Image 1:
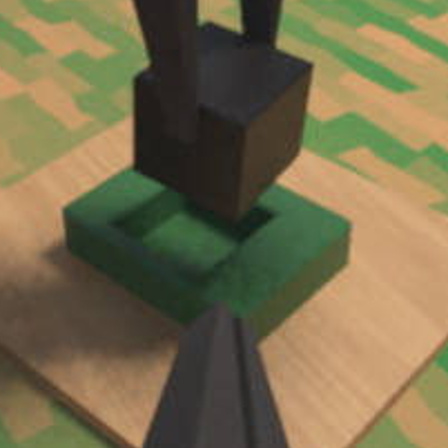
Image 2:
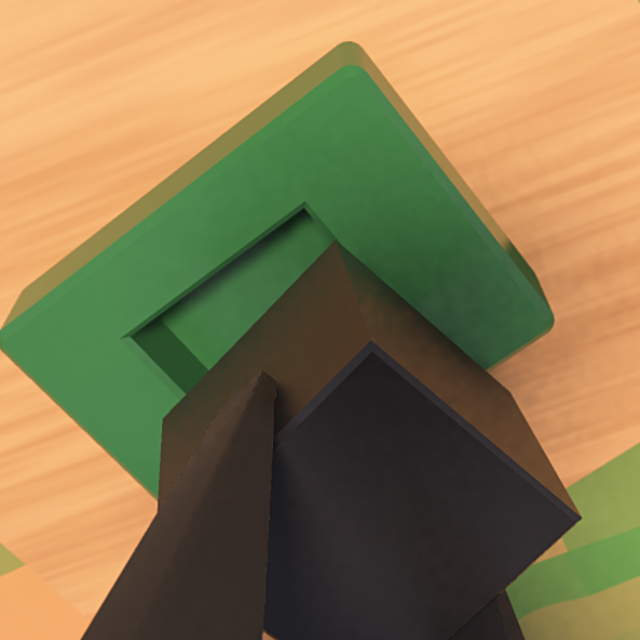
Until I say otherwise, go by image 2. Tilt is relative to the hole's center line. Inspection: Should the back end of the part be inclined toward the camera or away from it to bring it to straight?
The back end should be inclined 3° away from the camera.

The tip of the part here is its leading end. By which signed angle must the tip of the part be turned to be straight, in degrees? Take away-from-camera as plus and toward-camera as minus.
-3°

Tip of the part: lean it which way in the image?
Right

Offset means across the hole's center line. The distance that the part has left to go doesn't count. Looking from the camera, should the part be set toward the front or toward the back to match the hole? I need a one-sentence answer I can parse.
It should be set toward the back.

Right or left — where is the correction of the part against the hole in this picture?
Left

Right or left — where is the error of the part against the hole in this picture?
Right

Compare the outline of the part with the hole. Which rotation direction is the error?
Counterclockwise
